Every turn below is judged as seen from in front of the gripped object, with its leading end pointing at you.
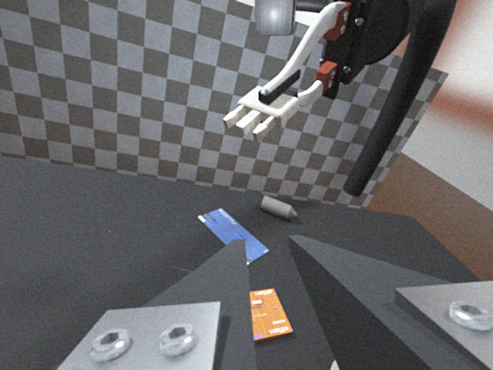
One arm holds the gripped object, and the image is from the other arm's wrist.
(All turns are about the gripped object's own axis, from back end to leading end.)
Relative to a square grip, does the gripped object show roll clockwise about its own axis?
no
